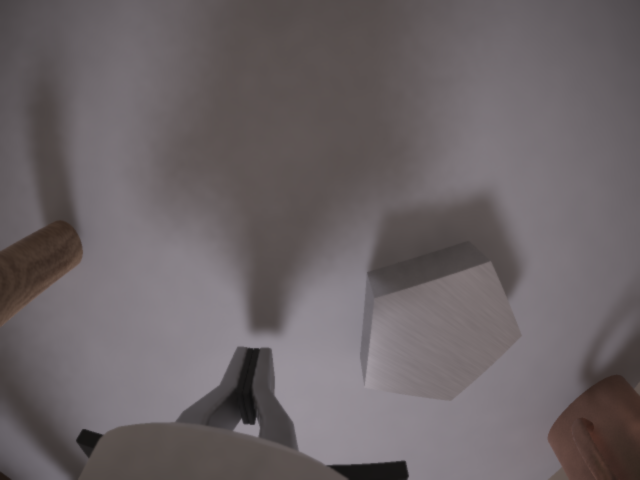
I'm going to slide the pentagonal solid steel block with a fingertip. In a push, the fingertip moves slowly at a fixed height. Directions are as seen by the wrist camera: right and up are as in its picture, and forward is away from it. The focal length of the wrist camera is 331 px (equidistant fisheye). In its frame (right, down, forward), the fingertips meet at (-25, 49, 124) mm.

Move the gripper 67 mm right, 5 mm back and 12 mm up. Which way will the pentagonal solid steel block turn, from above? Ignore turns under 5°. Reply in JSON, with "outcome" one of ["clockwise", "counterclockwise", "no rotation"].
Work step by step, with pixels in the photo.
The push goes from (256, 363) to (429, 336).
In the photo, it goes mostly right.
The center of mass is at (437, 329). Projected to the push's height, it's at (440, 334).
The push's line passes through the center of mass.
Pushing right, through the center of mass, slides it with almost no turn.
Answer: {"outcome": "no rotation"}

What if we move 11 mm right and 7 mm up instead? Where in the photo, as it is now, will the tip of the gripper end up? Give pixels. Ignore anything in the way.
(282, 348)

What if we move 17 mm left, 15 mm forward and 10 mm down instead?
(227, 369)
